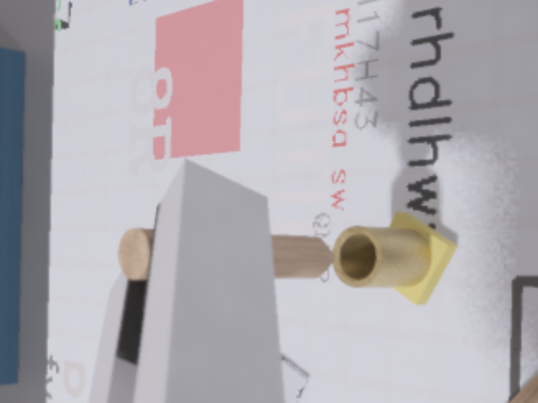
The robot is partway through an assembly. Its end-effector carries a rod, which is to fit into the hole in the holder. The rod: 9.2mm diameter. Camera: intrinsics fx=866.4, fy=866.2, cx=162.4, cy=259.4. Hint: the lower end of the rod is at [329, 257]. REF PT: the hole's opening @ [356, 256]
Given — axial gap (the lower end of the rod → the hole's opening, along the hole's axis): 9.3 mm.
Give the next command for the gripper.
It's lined up and straight, so slide it straight in.
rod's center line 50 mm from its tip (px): [150, 253]
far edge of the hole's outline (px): [338, 256]
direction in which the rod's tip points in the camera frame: [0.77, 0.01, 0.64]
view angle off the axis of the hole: 38°
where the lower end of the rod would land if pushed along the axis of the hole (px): [356, 258]
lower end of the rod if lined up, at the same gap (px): [329, 256]
